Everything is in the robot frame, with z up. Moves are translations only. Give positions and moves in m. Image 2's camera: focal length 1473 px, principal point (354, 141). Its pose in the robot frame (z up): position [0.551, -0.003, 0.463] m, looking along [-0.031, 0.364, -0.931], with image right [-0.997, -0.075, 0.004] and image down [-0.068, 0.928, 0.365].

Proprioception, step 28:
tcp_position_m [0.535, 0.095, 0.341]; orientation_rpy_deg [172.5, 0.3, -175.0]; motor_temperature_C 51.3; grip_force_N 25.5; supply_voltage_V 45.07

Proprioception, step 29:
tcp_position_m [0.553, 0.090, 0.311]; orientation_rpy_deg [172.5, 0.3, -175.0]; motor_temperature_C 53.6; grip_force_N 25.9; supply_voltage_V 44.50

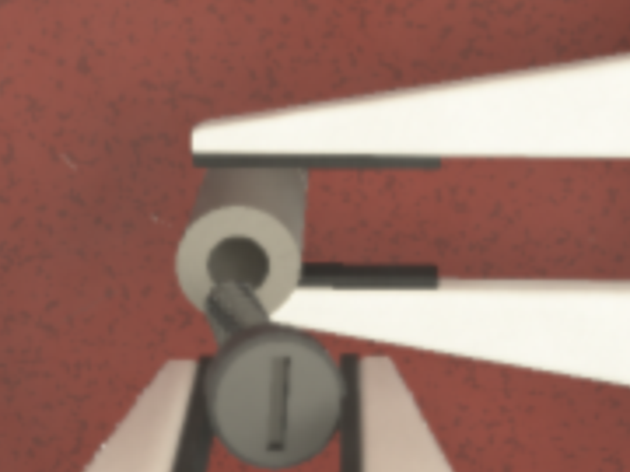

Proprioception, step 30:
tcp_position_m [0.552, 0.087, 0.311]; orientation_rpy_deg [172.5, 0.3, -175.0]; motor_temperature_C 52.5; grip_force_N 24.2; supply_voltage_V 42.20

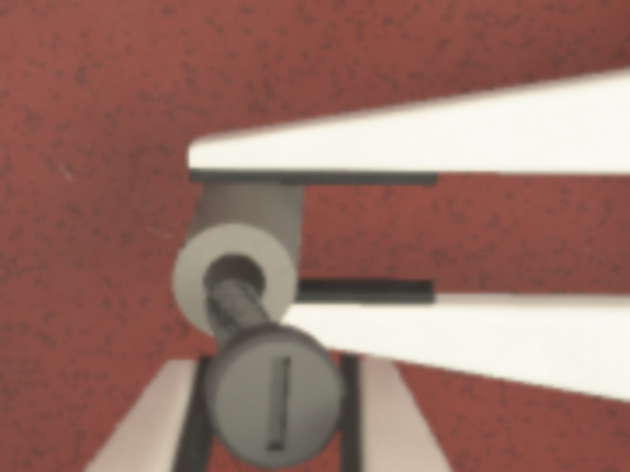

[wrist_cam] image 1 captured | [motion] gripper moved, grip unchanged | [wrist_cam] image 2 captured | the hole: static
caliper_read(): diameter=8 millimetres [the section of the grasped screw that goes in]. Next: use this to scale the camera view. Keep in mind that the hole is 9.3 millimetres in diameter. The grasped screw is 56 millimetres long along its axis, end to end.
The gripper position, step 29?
[0.553, 0.090, 0.311]
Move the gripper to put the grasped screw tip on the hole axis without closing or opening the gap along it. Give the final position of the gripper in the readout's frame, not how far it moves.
[0.552, 0.085, 0.311]
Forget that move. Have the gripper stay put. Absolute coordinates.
[0.552, 0.087, 0.311]
